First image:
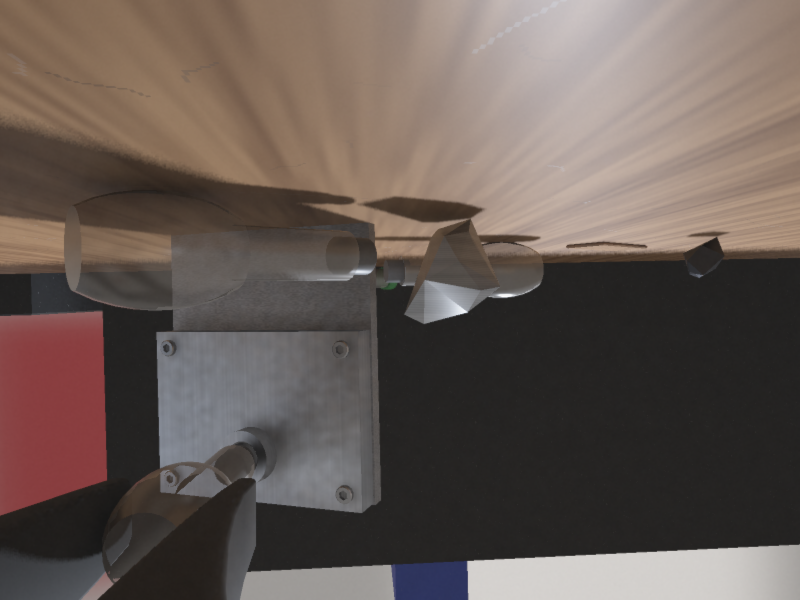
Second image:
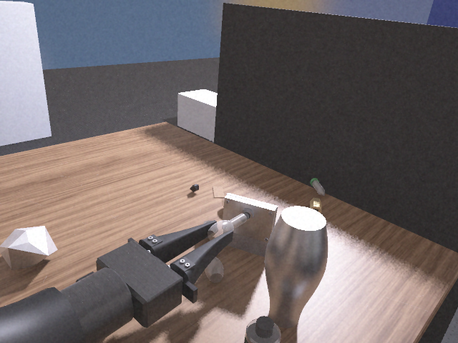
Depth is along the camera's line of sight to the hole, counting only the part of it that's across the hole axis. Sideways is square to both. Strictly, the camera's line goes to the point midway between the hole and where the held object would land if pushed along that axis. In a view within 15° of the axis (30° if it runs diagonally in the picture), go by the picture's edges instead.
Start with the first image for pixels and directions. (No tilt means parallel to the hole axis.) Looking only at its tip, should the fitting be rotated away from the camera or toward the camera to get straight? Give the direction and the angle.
Toward the camera, 18°
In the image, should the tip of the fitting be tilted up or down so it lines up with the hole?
down
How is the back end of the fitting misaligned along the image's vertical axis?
Tilted down
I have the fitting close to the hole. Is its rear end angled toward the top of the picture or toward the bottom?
Bottom
